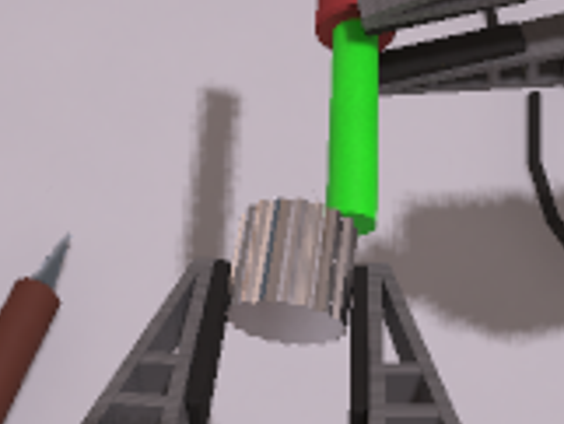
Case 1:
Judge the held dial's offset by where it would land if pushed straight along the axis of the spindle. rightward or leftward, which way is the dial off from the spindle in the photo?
leftward
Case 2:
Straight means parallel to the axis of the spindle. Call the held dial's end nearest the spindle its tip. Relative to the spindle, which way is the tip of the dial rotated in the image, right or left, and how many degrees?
Right, 5 degrees
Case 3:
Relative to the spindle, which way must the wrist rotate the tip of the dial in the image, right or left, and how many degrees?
Left, 5 degrees
